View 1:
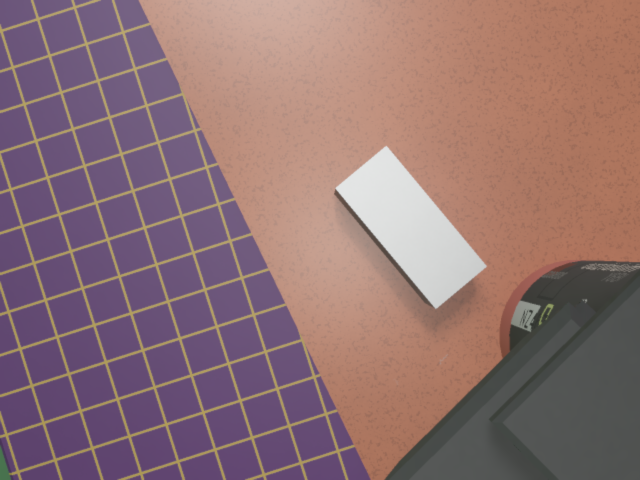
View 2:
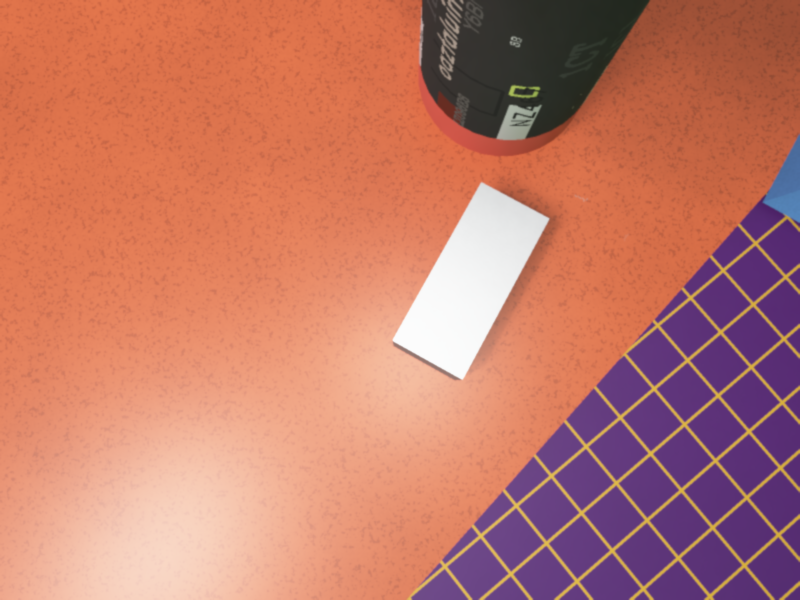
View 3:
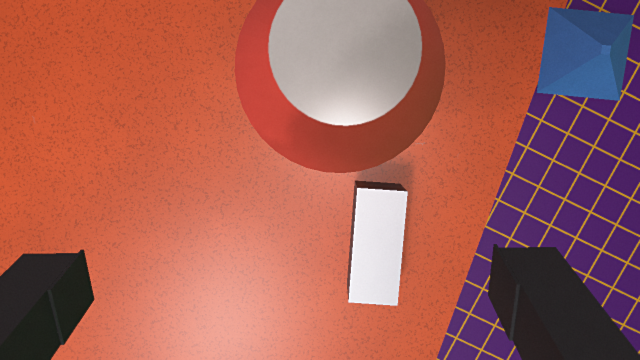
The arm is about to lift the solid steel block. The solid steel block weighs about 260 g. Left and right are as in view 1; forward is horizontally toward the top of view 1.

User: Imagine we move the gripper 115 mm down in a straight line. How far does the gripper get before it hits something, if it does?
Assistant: About 104 mm
